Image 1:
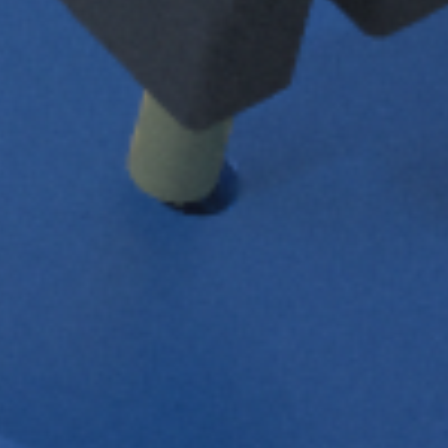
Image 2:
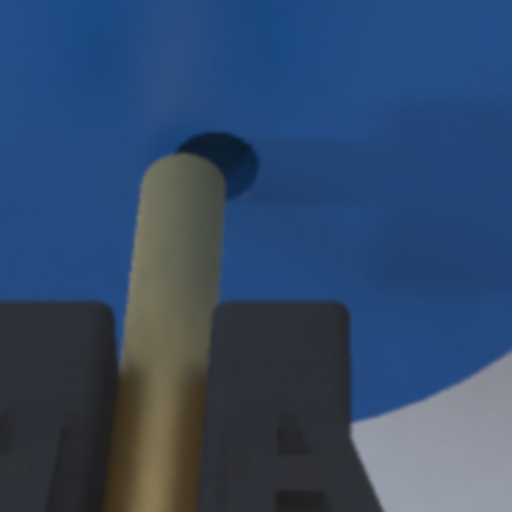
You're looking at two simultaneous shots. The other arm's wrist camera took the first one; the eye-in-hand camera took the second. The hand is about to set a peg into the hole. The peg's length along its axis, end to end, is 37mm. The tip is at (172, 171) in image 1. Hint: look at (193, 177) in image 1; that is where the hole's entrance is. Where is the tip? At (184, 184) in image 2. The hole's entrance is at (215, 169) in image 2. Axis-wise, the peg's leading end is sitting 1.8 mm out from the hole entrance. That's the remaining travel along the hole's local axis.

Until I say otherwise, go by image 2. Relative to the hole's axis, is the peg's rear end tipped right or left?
Left

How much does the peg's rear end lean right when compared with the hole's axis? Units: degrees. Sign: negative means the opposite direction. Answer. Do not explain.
-2.0

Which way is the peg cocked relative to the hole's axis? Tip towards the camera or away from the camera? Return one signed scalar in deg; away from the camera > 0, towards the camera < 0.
-0.1

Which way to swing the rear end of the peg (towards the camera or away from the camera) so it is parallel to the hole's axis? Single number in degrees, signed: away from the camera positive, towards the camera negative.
-0.1

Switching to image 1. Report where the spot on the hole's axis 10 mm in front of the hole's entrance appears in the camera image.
(224, 76)

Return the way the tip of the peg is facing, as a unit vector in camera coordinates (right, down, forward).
[-0.17, 0.64, 0.75]

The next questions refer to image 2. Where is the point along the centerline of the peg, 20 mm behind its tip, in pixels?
(166, 375)

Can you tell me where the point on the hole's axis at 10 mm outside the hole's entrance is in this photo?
(214, 256)

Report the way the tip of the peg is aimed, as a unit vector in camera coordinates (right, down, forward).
[-0.01, -0.49, 0.87]

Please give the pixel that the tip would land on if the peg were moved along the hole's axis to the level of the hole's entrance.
(184, 169)

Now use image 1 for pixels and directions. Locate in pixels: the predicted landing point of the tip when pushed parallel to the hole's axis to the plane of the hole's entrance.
(166, 189)

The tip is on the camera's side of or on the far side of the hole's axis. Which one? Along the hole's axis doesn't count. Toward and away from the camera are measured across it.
Camera's side

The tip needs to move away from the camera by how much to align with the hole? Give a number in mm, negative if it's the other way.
1.7
